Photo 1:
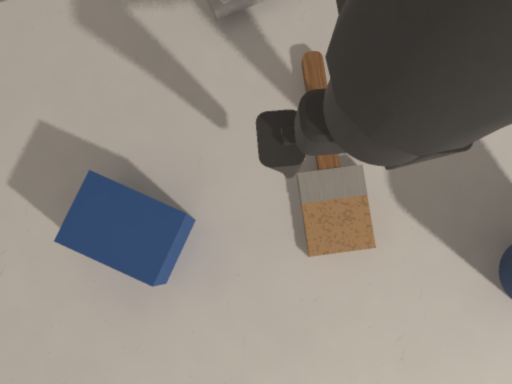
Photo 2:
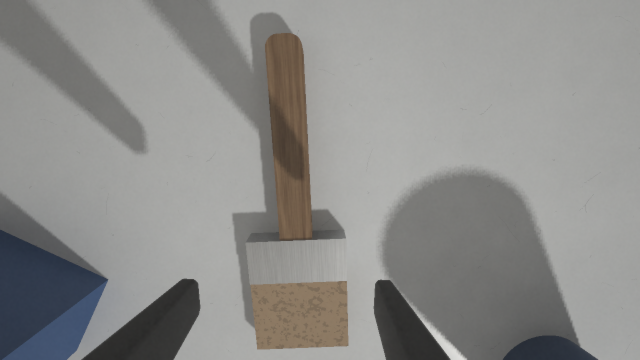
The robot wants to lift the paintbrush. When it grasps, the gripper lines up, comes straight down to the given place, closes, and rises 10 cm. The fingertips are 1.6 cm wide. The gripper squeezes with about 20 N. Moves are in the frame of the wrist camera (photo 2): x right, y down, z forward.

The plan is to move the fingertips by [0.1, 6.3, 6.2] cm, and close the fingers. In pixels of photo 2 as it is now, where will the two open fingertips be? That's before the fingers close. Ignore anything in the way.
[245, 354] and [356, 354]

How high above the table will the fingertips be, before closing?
0.9 cm

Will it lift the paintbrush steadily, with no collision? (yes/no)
no

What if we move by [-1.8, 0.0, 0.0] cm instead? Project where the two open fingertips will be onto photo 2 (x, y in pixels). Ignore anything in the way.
[155, 295] and [330, 296]

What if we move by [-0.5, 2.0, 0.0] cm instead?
[187, 345] and [362, 346]

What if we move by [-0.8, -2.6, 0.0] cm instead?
[178, 229] and [353, 230]

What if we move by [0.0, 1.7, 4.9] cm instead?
[236, 289] and [357, 290]
